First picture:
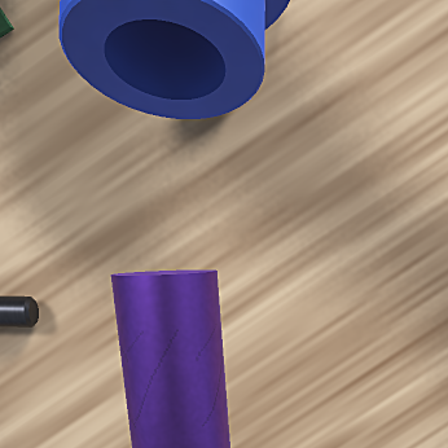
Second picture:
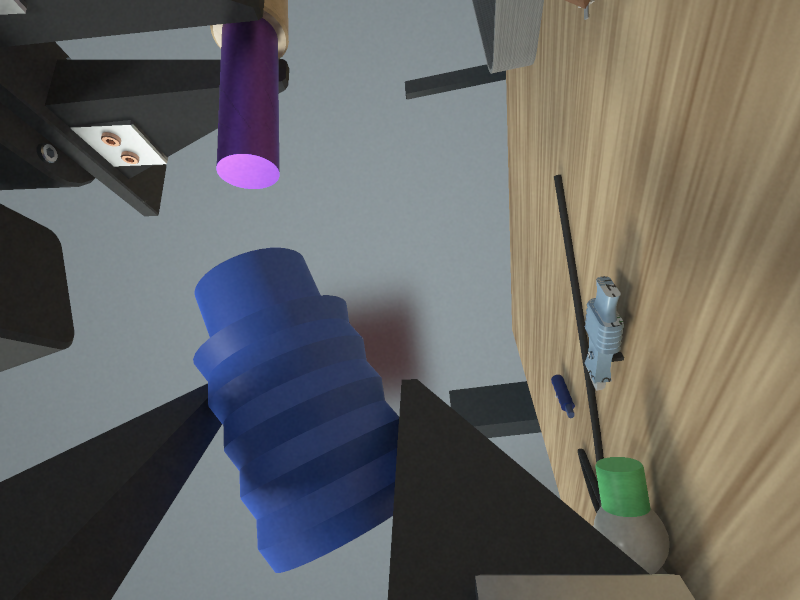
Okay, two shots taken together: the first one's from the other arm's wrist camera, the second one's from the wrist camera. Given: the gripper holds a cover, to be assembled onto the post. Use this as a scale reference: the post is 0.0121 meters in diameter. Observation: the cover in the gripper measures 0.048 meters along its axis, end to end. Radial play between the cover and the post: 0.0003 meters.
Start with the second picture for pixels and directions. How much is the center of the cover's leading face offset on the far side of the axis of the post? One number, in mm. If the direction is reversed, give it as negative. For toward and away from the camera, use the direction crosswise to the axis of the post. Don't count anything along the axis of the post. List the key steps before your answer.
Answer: The second picture: leading end at [252, 278], post at [248, 172]
The first picture: leading end at [166, 63], post at [165, 272]
Let g be the gap along the axis, d the offset away from the second picture's camera, and s the offset to the right in the second picture
s ≈ 0.9 mm
In the second picture it looks 19.6 mm out along the axis: 0.83 g + 0.56 d = 19.6
In the first picture it looks 2.3 mm across the axis (right is positive): 0.8 d + 0.61 s = 2.3
Solving: g = 22.1 mm, d = 2.2 mm
So: 2.2
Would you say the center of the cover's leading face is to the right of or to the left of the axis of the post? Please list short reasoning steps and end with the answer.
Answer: Leading end at [252, 278], post at [248, 172]
Gap along the axis ≈ 22.1 mm
Pushed straight on, it lands at [253, 179]
Its miss has a component of 4.5 px to the right
Scale that way ≈ 5.16 px/mm
Offset = 4.5 / 5.16 = 0.9 mm
So: Right
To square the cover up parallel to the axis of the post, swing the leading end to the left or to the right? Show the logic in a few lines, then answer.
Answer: Leading end at [252, 278]
30 mm back along its center line: [311, 423]
If it were straight, that would be at [250, 440]
The difference has a component of 60.0 px to the right
At about 5.99 px/mm, that's 60.0 / 5.99 = 10.0 mm
Its tail end leans asin(10.0 / 30) = 19° that way, so its leading end points to the left
So: Right
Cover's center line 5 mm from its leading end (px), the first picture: [167, 21]
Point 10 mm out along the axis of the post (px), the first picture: [156, 183]
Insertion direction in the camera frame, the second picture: [-0.09, -0.95, 0.30]
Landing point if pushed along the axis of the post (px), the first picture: [185, 271]
